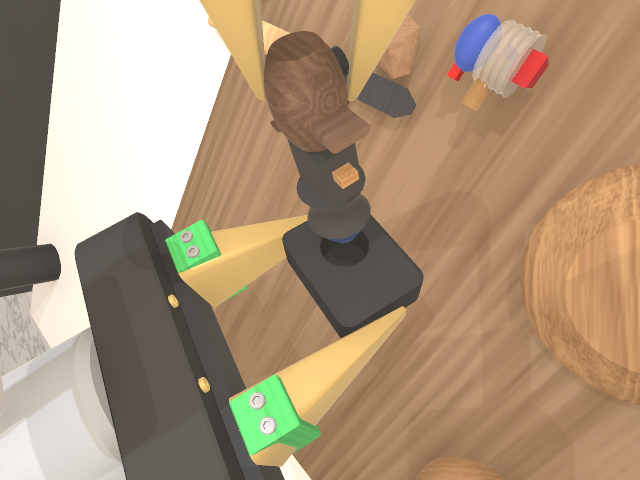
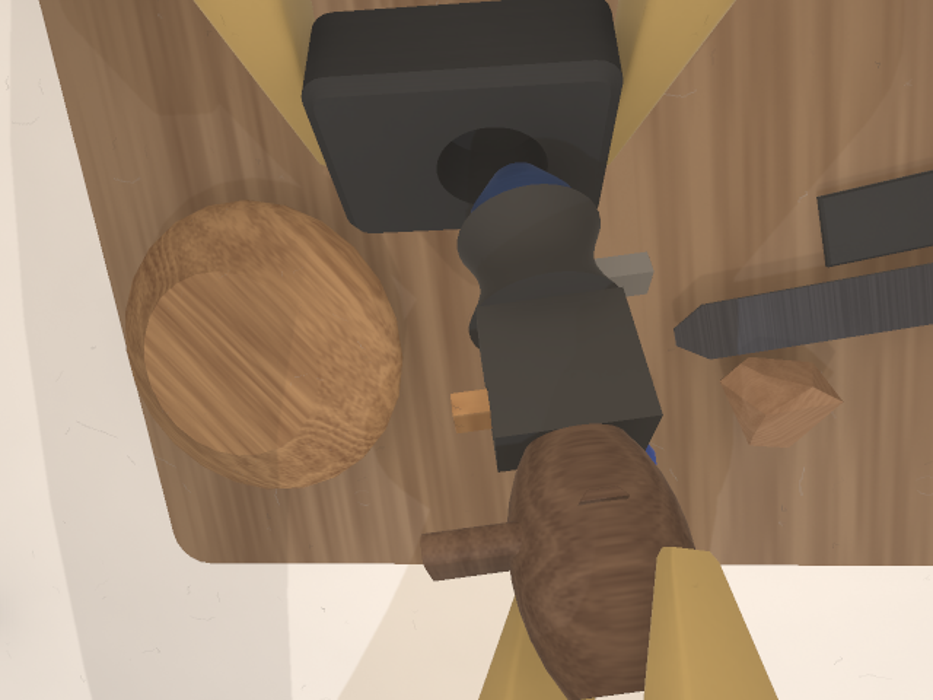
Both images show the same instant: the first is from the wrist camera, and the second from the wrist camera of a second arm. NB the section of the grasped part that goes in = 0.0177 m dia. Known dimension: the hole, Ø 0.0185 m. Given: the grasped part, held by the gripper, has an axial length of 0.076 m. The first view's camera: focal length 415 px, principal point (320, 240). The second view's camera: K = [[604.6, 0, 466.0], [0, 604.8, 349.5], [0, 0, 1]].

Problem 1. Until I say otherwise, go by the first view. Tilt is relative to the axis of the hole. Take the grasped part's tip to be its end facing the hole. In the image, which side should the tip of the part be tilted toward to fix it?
Left
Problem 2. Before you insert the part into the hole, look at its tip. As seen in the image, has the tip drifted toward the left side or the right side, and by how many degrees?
The right side, 8 degrees
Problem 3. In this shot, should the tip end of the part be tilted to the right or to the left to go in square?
It should be tilted to the left.
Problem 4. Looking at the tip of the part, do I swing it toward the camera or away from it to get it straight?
Away
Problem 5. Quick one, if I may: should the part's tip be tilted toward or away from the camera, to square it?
Away
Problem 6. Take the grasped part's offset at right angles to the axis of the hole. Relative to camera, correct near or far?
Near
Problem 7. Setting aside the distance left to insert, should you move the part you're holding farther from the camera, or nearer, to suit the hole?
Nearer
